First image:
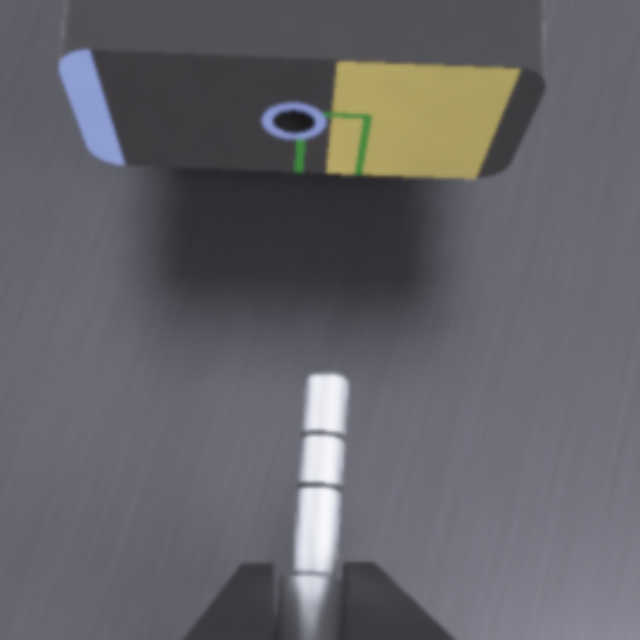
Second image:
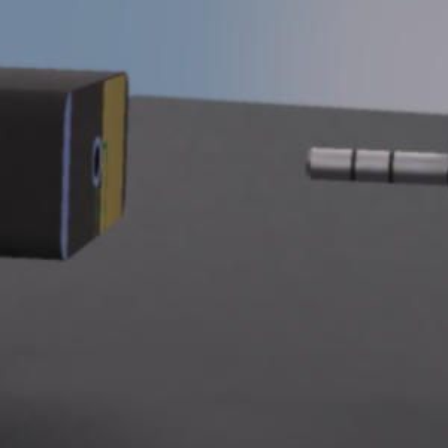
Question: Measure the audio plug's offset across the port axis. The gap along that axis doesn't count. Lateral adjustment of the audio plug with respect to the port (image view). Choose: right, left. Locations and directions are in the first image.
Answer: Left
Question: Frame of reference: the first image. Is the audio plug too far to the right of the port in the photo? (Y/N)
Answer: Y
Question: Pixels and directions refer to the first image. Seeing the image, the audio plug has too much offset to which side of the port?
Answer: The right
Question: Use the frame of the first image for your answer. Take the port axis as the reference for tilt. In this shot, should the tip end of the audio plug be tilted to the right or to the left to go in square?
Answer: It should be tilted to the left.
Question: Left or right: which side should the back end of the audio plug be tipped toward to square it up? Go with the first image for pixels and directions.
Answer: Right
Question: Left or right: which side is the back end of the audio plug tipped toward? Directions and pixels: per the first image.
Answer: Left
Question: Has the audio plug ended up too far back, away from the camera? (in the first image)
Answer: No
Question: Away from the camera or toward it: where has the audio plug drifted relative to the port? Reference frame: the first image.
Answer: Toward it
